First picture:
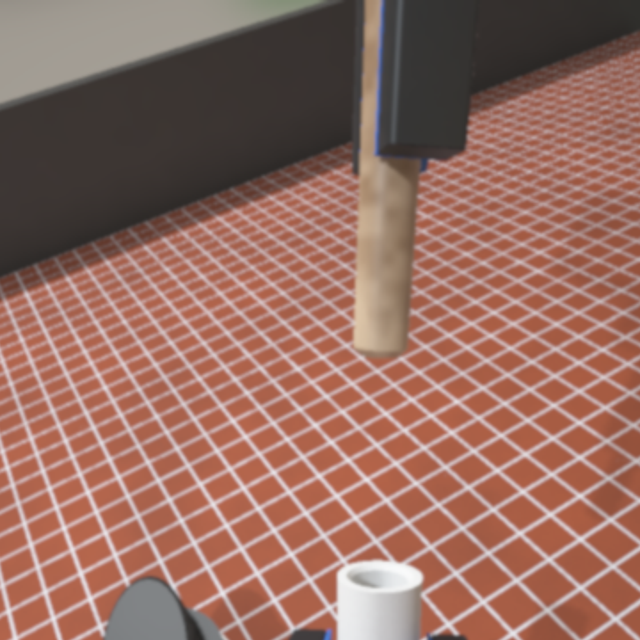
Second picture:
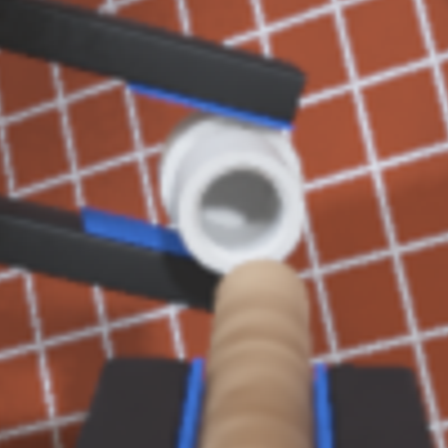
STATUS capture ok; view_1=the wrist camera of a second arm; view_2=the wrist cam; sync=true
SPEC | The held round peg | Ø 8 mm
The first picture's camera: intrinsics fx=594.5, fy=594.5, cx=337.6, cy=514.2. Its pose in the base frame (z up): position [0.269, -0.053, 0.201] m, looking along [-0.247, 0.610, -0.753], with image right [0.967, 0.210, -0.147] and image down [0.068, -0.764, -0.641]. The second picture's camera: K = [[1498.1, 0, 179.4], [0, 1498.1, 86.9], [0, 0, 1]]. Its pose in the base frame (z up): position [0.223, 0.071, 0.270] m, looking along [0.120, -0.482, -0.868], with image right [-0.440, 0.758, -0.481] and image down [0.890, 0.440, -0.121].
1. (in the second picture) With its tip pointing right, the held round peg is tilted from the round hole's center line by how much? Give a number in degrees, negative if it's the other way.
6
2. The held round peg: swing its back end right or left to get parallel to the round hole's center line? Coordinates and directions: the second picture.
right
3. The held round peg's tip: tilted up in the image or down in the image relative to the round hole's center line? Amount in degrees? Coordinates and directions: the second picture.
0°
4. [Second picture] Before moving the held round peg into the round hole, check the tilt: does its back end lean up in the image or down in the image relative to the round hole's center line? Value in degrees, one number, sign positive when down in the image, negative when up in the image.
0
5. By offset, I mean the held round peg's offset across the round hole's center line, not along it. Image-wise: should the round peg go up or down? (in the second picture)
Down
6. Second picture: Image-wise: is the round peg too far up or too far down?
Too far up
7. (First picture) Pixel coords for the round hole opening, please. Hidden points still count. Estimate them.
(379, 575)
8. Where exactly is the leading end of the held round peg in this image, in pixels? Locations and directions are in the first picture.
(380, 356)
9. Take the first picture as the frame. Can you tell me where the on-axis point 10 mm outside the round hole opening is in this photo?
(380, 518)
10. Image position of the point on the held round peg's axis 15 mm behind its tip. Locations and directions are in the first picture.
(385, 245)
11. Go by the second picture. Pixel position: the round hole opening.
(241, 213)
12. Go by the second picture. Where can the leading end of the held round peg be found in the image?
(262, 298)
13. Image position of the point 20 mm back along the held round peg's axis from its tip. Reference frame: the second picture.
(259, 376)
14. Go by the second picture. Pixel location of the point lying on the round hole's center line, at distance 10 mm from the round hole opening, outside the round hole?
(249, 235)
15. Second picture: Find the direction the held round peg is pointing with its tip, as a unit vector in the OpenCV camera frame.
[0.07, -0.16, 0.99]
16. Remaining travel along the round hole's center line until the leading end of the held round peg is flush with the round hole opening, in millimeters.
35.4 mm
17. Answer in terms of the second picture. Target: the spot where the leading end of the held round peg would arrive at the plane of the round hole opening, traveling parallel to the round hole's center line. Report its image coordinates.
(232, 205)
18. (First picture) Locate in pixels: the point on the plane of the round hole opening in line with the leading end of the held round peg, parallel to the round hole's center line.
(376, 578)
